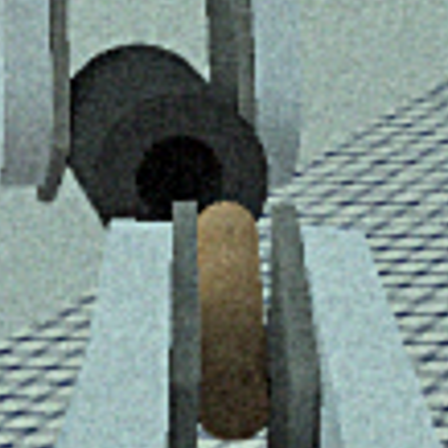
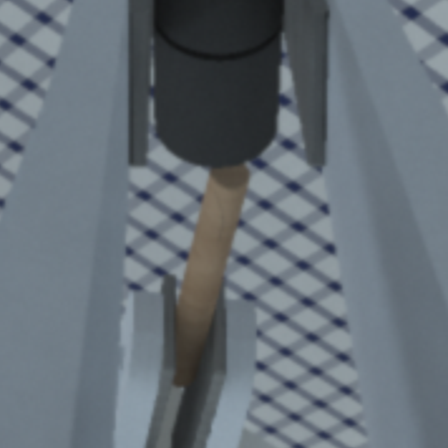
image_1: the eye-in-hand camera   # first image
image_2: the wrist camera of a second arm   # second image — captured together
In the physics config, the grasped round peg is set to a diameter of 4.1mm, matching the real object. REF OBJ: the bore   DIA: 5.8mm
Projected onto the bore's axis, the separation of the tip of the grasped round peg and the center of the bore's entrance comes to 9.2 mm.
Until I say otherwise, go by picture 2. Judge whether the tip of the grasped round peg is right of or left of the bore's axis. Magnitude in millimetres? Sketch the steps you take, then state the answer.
Tip at [230, 172], bore at [216, 121]
Gap along the axis ≈ 9.2 mm
Pushed straight in, it lands at [232, 108]
Its miss has a component of 15.9 px right
Scale that way ≈ 10.52 px/mm
Offset = 15.9 / 10.52 = 1.5 mm
=> 1.5 mm right
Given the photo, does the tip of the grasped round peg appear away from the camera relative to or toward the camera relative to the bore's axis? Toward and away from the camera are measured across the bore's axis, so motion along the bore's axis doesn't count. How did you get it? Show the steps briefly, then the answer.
Picture 2: tip at [230, 172], bore at [216, 121]
Picture 1: tip at [225, 232], bore at [180, 180]
Let g be the gap along the axis, d the offset away from picture 2's camera, and s the offset to the right in picture 2
s ≈ 1.5 mm
In picture 2 it looks 5.0 mm out along the axis: 0.68 g - 0.74 d = 5.0
In picture 1 it looks 4.3 mm out along the axis: 0.23 g + 0.78 d + 0.58 s = 4.3
Solving: g = 9.2 mm, d = 1.7 mm
=> away
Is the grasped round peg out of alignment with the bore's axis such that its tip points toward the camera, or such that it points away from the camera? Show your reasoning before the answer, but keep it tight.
Tip at [230, 172]
30 mm back along its center line: [186, 340]
If it were straight, that would be at [225, 354]
The difference has a component of 10.3 px away from the camera
At about 7.59 px/mm, that's 10.3 / 7.59 = 1.4 mm
Its back end leans asin(1.4 / 30) = 3° that way, so its tip points toward the camera
=> toward
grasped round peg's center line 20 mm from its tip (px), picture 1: [229, 319]
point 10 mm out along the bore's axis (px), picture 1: [203, 209]
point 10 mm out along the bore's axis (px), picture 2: [214, 190]
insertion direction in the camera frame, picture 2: [0.00, -0.75, -0.66]
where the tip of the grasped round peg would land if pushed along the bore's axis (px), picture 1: [203, 205]
